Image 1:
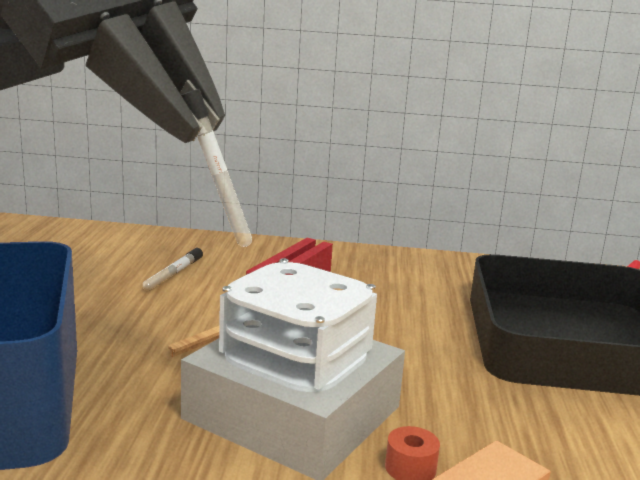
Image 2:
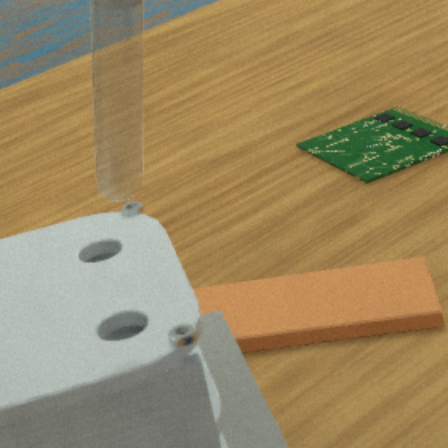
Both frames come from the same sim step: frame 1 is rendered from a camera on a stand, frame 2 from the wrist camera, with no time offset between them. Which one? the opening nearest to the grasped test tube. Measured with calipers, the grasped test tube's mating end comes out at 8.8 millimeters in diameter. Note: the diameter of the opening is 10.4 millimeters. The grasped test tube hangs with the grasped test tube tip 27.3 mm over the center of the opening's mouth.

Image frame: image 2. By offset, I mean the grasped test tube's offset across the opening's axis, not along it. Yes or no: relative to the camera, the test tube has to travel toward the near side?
No
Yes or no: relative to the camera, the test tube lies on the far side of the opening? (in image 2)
No
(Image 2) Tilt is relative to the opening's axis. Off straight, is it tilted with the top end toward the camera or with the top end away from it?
Top toward
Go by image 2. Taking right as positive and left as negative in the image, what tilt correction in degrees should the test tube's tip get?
9°
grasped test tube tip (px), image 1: (246, 245)
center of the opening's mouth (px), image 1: (253, 289)
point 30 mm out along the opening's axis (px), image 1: (255, 239)
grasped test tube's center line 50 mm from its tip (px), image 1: (214, 160)
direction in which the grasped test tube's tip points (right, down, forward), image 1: [0.31, 0.91, 0.27]
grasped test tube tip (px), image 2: (119, 194)
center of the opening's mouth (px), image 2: (122, 325)
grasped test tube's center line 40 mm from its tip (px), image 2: (116, 13)
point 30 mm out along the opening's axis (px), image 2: (87, 185)
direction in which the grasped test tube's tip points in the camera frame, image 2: [0.00, 0.83, 0.56]
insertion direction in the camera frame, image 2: [0.21, 0.94, 0.27]
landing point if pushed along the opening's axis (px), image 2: (149, 322)
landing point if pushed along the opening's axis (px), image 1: (245, 291)
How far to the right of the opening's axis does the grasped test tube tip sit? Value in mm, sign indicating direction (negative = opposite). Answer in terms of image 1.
-4.7
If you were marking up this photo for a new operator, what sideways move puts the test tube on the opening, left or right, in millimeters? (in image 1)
Right, 4.7 mm
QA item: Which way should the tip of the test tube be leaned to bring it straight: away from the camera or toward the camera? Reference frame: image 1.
The tip should be leaned 5° away from the camera.
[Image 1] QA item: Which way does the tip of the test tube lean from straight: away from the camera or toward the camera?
The tip leans 5° toward the camera.
